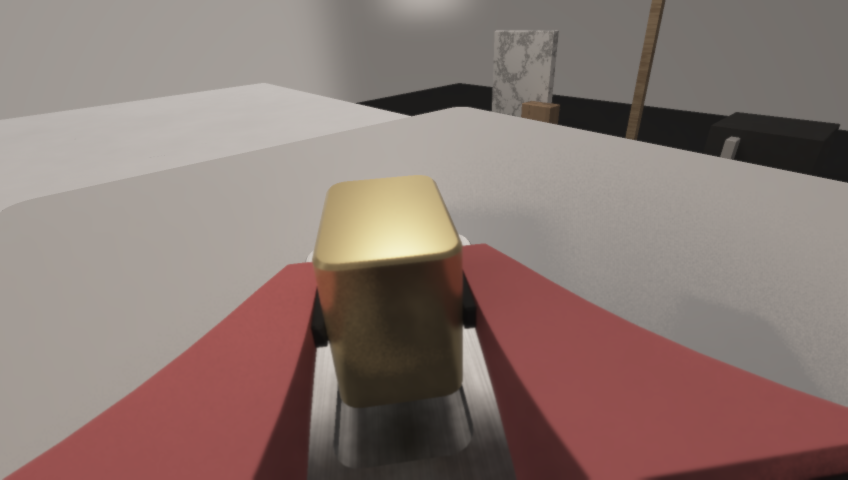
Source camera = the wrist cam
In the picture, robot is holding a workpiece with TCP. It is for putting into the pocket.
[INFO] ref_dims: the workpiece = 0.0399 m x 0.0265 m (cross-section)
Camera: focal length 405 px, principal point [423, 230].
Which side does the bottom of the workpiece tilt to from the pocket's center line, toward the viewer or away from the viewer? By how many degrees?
0°
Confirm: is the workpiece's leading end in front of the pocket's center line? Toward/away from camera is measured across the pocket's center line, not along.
No
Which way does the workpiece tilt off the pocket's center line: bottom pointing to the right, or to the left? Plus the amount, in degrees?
0°
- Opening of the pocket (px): [398, 376]
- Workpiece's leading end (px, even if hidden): [397, 337]
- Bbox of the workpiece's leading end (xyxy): [343, 287, 462, 410]
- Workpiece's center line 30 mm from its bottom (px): [386, 231]
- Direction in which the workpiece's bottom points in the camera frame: [0.05, 0.88, 0.47]
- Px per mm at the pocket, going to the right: 4.1
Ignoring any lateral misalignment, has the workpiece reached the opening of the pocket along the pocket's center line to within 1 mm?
No
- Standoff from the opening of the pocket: 6.6 mm
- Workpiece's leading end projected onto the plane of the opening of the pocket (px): [399, 357]
